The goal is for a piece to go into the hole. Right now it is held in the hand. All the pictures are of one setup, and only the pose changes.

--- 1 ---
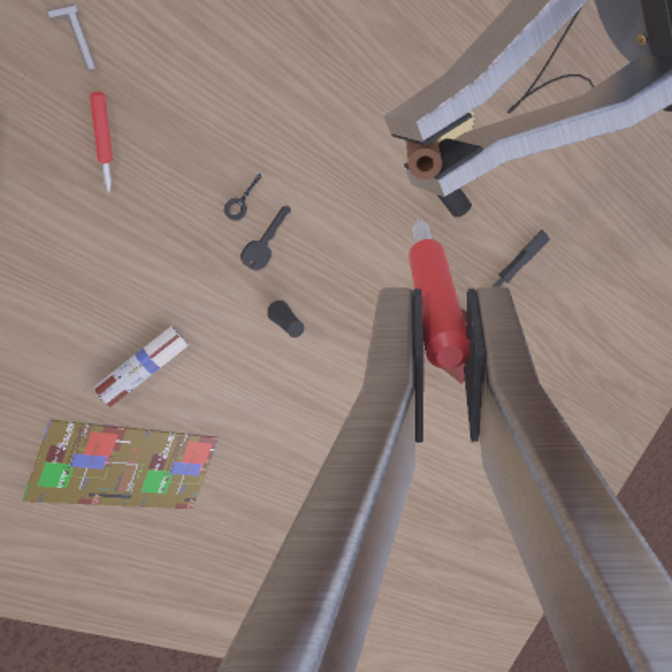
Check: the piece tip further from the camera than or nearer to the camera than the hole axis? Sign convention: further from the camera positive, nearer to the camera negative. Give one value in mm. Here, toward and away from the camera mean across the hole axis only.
-5.5
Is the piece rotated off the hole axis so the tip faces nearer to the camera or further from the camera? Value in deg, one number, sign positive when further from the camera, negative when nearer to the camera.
+2
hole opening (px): [425, 164]

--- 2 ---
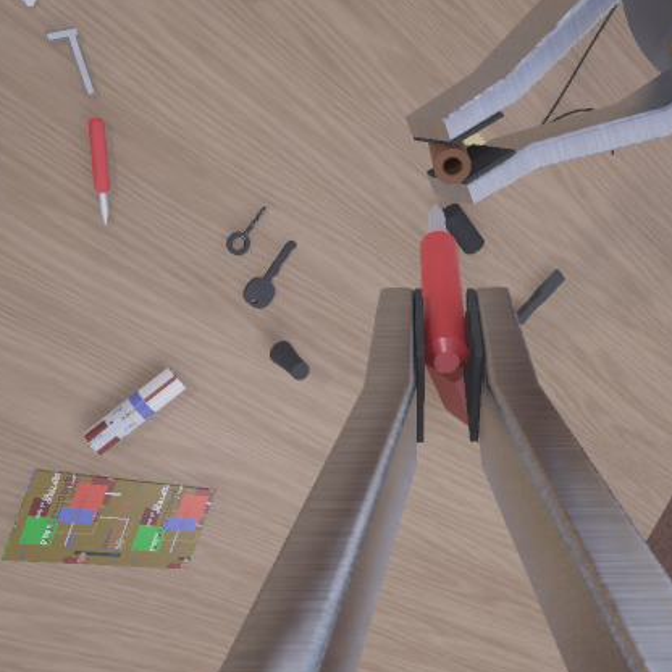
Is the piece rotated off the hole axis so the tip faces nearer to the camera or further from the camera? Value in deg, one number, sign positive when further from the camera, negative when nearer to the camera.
-6
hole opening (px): [452, 166]

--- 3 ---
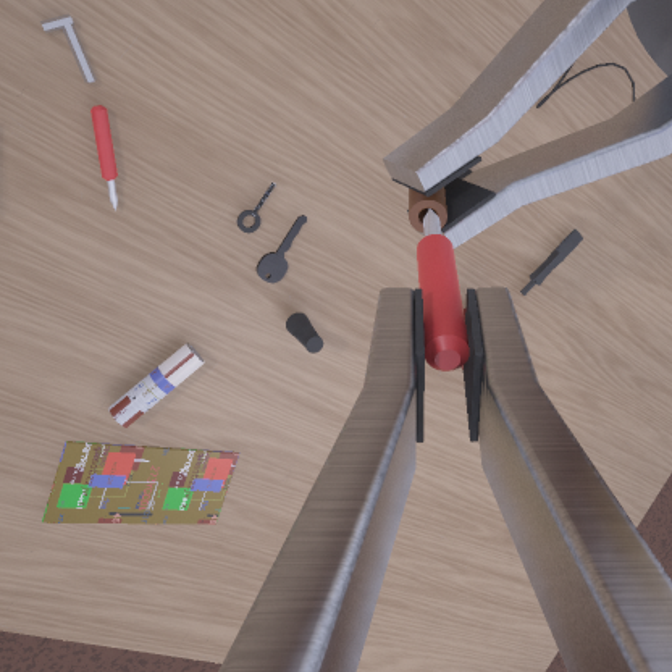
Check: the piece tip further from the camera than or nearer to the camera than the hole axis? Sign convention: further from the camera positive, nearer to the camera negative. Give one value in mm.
-10.0
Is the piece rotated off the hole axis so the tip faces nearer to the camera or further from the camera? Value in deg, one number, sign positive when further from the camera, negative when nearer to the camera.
+2
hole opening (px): [428, 216]

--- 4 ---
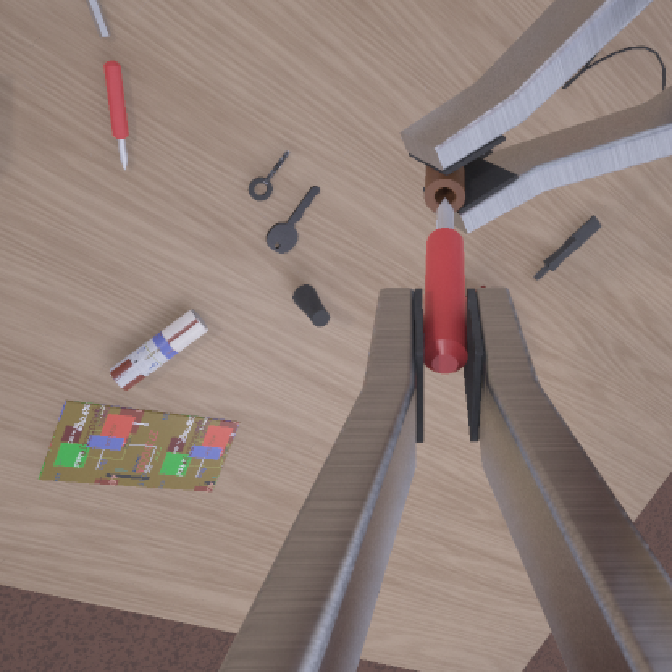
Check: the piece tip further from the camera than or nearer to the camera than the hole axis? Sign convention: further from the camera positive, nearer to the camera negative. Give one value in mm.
-2.6
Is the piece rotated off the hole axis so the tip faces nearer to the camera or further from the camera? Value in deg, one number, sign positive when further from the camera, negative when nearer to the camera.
0
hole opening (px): [444, 197]

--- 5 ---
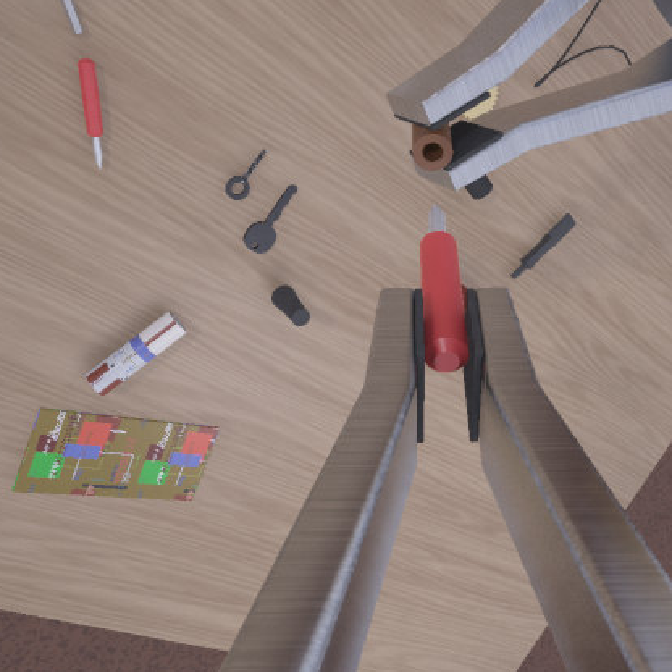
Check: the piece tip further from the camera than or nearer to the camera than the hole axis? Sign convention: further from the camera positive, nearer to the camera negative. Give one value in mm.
+8.8
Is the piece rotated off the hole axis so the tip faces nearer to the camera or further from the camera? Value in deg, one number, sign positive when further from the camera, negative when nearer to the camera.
0
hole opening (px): [432, 152]

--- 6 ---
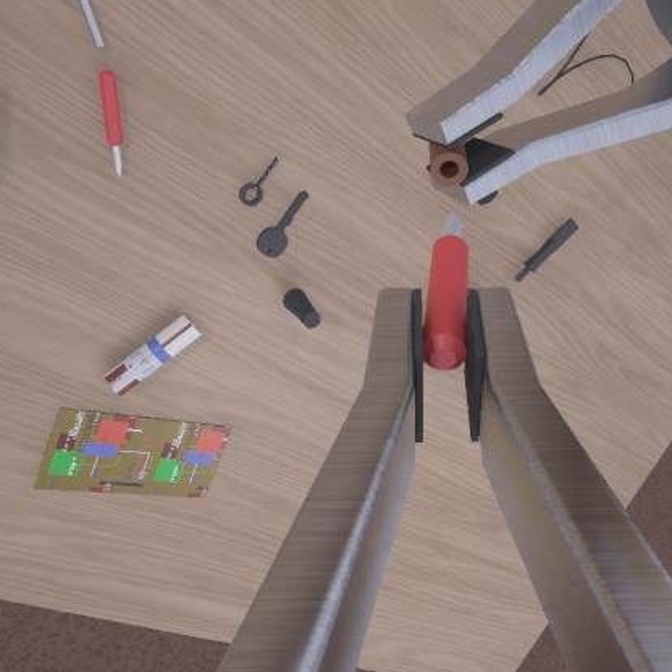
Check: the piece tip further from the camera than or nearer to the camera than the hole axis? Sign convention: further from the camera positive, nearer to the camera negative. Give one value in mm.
+0.3
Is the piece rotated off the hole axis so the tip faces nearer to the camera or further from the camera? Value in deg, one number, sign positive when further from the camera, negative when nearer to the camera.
+3
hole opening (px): [449, 169]

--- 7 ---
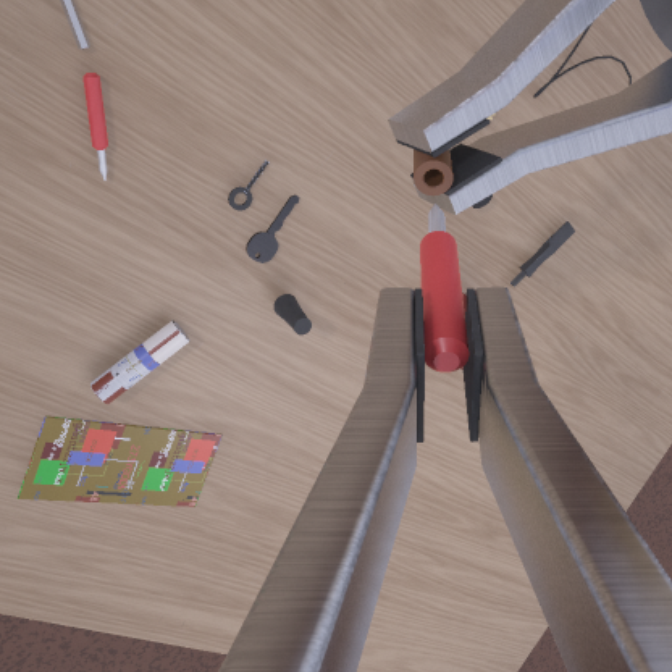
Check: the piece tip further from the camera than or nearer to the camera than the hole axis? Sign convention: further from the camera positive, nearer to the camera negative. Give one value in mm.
0.0
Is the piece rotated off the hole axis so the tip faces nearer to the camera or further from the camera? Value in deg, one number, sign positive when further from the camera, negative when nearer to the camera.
0
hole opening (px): [433, 178]

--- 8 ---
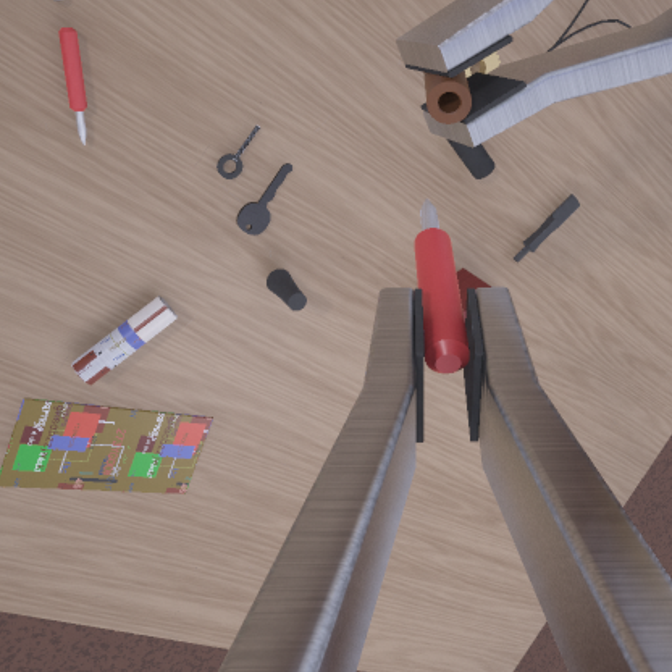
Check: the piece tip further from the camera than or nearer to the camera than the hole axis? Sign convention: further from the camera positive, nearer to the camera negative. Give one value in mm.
+25.7
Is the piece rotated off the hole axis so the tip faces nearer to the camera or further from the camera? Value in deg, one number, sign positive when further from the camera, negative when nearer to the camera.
-1
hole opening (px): [449, 103]
